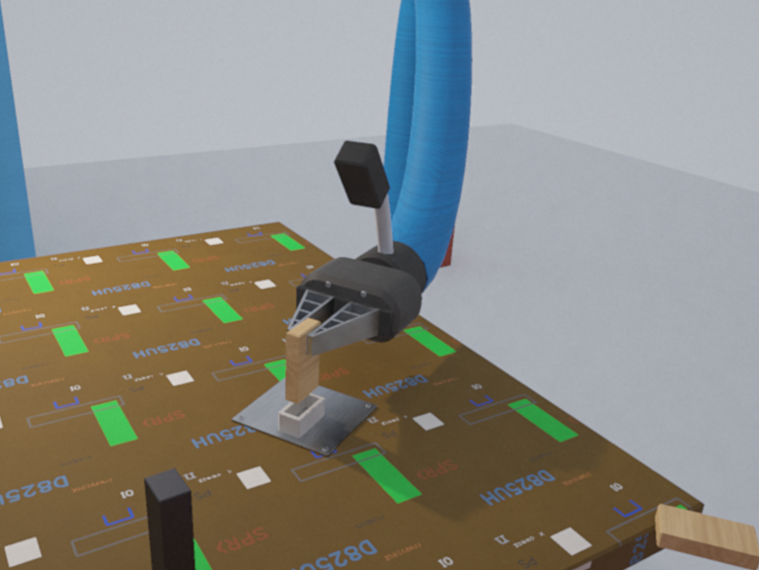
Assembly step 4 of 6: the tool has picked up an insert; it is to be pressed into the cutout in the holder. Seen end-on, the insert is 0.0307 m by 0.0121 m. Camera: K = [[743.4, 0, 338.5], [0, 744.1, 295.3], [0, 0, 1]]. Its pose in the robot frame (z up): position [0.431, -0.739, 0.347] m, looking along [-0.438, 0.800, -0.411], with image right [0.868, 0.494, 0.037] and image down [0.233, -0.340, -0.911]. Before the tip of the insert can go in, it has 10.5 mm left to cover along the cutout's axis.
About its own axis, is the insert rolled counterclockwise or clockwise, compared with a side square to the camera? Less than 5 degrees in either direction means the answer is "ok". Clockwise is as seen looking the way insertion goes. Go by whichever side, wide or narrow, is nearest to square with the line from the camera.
Clockwise
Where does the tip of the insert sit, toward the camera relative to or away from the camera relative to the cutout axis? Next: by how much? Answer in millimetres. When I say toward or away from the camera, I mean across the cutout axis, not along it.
Toward, 0.5 mm
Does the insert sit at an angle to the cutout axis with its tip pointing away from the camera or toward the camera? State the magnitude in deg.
0 degrees
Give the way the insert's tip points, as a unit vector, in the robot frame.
[-0.01, 0.00, -1.00]
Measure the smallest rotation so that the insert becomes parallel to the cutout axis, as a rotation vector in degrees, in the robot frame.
[0, 0, 0]
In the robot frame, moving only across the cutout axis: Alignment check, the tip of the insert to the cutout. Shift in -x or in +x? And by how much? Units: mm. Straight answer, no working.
-x, 0.1 mm
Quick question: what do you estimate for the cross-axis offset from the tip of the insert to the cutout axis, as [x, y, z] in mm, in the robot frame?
[-0.1, 0.5, 0.0]
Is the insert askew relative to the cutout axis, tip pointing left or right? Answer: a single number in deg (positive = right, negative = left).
0
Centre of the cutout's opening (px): (301, 405)
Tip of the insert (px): (301, 394)
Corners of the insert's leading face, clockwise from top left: (287, 400), (306, 384), (316, 388), (297, 404)
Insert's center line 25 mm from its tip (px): (302, 367)
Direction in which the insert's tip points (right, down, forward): [-0.04, 0.91, 0.41]
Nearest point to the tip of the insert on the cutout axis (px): (302, 394)
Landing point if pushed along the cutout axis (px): (301, 405)
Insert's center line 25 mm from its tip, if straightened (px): (302, 367)
